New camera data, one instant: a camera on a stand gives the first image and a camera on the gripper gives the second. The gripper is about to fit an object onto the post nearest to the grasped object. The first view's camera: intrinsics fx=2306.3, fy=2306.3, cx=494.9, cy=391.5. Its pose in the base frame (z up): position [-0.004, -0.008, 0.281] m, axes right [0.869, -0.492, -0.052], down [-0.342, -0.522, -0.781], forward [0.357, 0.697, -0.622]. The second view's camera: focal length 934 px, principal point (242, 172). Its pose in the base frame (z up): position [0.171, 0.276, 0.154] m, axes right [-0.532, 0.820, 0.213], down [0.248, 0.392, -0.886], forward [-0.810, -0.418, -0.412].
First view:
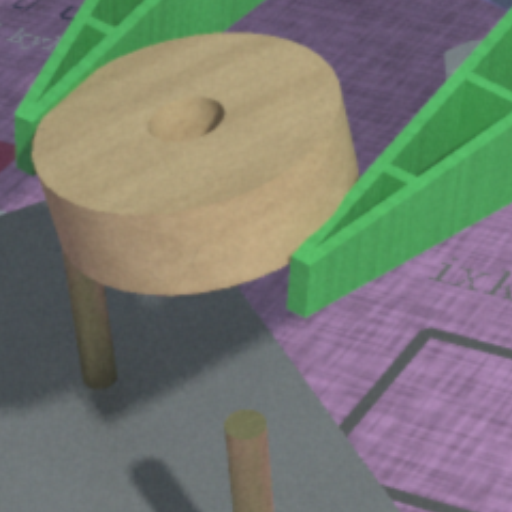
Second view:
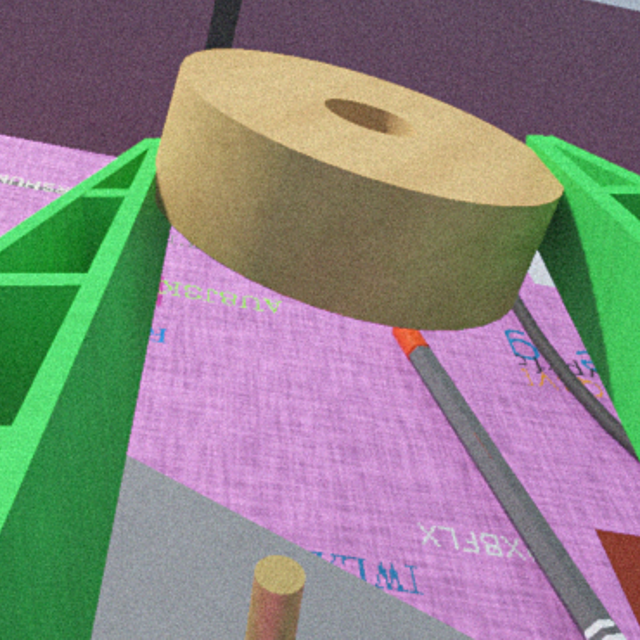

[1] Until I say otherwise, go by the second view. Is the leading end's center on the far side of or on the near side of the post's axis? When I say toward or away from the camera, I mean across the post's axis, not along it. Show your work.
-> The second view: leading end at (332, 228), post at (280, 574)
The first view: leading end at (209, 200), post at (245, 424)
Let g be the gap along the axis, d the offset away from the second view's camera, and s the offset to the right in the second view
s ≈ -0.1 mm
In the second view it looks 35.8 mm out along the axis: 0.73 g + 0.69 d = 35.8
In the first view it looks 30.9 mm out along the axis: 0.7 g - 0.51 d + 0.5 s = 30.9
Solving: g = 46.3 mm, d = 2.9 mm
Final answer: Far side
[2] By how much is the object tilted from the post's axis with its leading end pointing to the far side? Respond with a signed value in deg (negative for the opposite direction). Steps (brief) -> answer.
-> If it were straight, the object would be seen about 67° from end-on
It's seen about 69° from end-on
Its rear end leans 69 - 67 = 2° to the far side, so its leading end points to the near side
Final answer: -2
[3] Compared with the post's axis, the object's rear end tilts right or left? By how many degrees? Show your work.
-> Leading end at (332, 228)
10 mm back along its center line: (361, 145)
If it were straight, that would be at (345, 143)
The difference has a component of 15.7 px right
At about 9.4 px/mm, that's 15.7 / 9.4 = 1.7 mm
Its rear end leans asin(1.7 / 10) = 10° that way, so its leading end points left
Final answer: 10 deg right
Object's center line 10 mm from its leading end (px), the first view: (192, 139)
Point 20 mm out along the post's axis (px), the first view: (236, 328)
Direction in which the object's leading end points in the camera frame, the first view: [0.14, 0.75, 0.65]
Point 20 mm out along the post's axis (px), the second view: (300, 442)
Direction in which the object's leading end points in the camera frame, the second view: [-0.27, 0.90, 0.33]
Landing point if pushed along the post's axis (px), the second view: (281, 556)
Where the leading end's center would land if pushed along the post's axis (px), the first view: (232, 436)
